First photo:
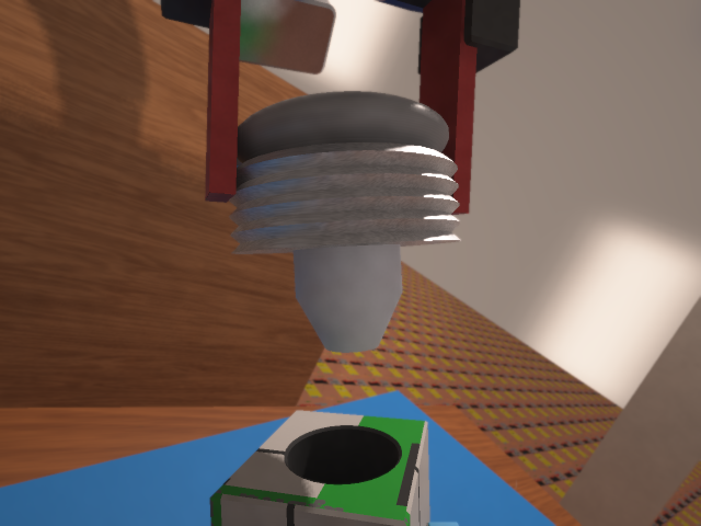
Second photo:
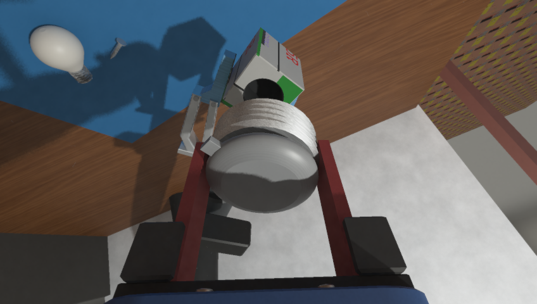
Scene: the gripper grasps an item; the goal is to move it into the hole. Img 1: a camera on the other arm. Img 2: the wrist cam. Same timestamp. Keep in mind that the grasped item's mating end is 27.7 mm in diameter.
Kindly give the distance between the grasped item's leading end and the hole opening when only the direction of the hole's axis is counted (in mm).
26.5 mm
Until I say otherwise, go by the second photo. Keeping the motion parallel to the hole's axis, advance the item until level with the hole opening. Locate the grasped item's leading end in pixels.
(268, 96)
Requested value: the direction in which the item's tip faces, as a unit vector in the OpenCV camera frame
[0.05, -0.68, 0.73]
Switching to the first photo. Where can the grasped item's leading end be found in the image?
(352, 346)
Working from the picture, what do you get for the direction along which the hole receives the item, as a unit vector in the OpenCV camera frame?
[0.03, 1.00, 0.04]
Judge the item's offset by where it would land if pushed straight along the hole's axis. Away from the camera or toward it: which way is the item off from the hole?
away
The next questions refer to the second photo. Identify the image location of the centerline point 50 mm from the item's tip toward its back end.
(262, 175)
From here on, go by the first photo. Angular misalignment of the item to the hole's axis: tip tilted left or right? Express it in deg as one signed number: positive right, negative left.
2
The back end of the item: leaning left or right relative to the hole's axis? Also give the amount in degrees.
Left, 2°
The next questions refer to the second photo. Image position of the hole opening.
(263, 97)
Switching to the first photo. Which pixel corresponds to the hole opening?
(343, 450)
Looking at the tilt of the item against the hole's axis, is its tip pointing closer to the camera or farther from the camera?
Closer
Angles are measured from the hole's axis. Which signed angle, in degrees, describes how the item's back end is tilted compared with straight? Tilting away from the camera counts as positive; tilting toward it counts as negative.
+2°
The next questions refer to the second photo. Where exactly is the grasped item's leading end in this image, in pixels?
(267, 117)
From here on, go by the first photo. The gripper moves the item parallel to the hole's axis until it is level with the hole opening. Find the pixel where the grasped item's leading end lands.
(355, 445)
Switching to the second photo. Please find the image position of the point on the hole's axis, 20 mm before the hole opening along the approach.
(262, 113)
